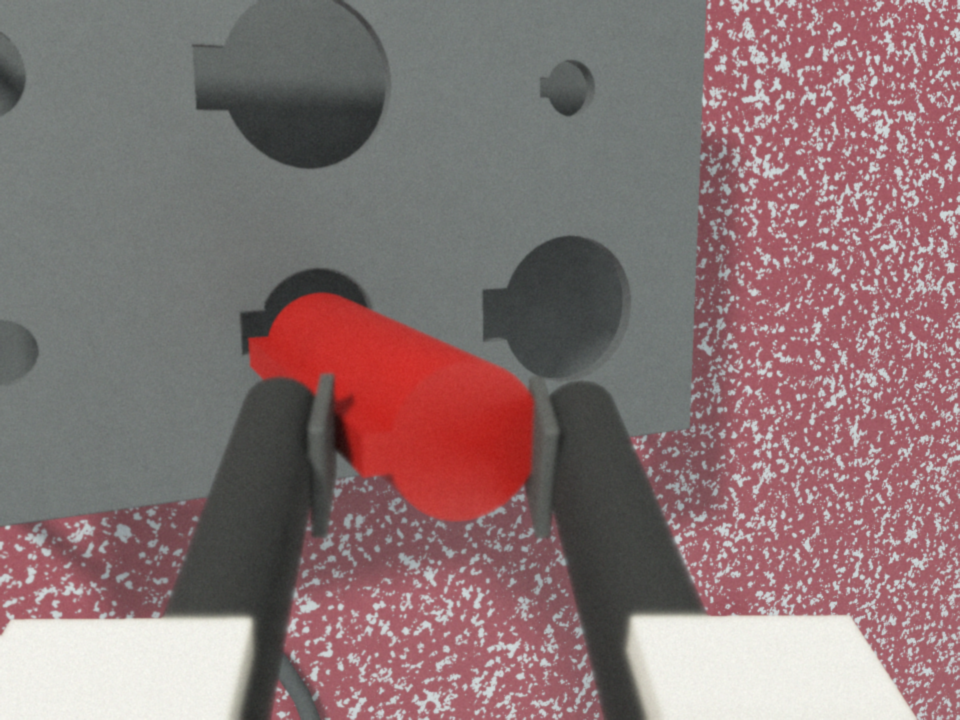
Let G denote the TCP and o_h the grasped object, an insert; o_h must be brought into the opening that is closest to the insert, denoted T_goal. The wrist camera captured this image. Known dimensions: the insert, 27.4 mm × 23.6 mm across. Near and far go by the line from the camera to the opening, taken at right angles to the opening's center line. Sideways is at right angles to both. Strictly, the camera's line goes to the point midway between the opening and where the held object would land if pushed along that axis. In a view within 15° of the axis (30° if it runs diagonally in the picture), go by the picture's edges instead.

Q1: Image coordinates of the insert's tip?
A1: (321, 346)
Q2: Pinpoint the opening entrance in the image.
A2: (319, 328)
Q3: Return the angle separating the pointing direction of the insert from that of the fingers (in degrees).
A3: 24
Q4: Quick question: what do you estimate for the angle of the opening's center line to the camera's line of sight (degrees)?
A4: 17
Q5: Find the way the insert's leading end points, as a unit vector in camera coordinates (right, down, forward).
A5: [-0.41, -0.18, 0.90]
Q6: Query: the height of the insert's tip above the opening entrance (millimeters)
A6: 8.1
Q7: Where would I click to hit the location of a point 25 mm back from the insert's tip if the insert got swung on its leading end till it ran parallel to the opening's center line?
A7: (353, 367)
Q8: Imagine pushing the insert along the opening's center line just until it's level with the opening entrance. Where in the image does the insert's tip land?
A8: (311, 340)
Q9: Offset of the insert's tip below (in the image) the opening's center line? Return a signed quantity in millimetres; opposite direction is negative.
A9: 3.2
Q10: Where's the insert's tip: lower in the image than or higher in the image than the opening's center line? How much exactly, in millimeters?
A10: 3.2 mm lower
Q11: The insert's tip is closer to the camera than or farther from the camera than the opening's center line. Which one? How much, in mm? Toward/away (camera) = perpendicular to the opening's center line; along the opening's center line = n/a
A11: 0.0 mm
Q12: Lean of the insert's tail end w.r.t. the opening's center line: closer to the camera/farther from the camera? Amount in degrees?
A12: 0 degrees
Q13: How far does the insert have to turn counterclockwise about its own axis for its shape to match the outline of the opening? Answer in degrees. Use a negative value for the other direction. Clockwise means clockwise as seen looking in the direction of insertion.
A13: 0
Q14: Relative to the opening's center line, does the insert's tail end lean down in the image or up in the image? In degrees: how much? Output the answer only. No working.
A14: 0 degrees
